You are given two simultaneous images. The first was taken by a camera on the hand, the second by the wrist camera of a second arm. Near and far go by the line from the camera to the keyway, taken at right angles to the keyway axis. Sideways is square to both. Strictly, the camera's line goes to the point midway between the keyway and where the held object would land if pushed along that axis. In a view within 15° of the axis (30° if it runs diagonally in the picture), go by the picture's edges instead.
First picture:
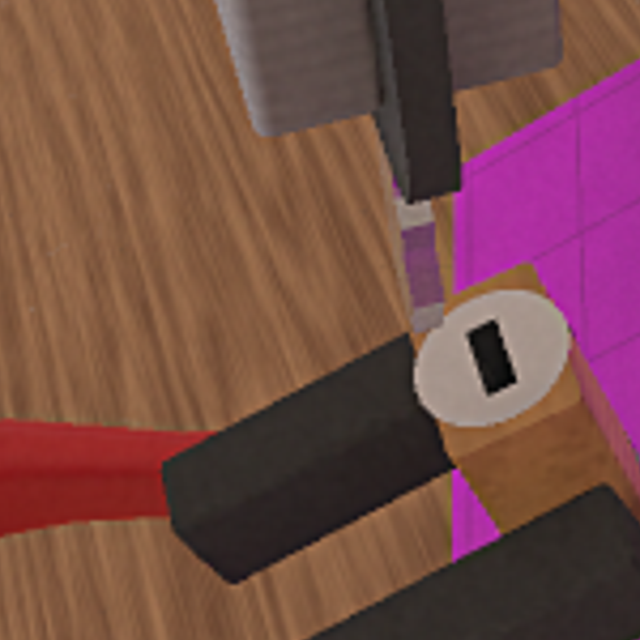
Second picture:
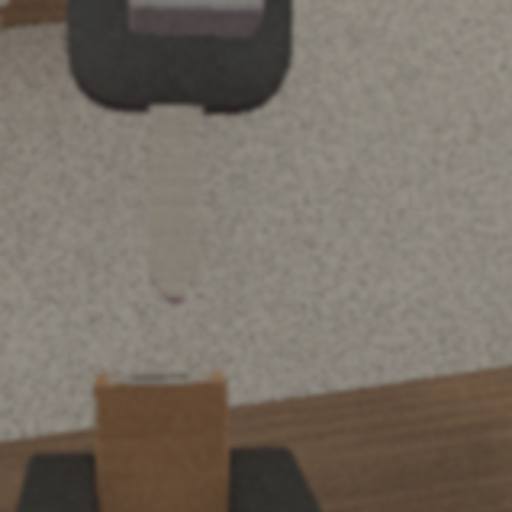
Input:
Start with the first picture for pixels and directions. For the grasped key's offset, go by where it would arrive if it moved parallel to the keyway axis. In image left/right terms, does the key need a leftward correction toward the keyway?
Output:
No

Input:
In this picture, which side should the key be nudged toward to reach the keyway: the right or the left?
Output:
It should be nudged toward the right.

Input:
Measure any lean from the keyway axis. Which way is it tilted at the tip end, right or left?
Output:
left

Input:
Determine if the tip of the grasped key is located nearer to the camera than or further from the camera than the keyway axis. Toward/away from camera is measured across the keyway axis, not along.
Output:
nearer
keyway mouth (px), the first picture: (491, 357)
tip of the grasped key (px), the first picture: (425, 320)
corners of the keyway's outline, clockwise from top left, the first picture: (465, 332), (496, 318), (518, 382), (487, 397)
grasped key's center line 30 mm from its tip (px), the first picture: (382, 23)
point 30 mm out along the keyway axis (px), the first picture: (339, 106)
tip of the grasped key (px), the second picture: (176, 300)
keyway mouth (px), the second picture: (159, 377)
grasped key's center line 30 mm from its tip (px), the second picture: (179, 48)
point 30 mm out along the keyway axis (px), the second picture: (153, 115)
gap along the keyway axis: 9.1 mm
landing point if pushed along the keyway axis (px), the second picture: (177, 379)
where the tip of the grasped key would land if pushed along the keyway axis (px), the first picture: (469, 389)

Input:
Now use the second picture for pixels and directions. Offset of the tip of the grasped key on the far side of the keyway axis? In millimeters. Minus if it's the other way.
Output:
-2.4

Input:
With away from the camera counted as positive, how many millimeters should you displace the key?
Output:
2.4 mm
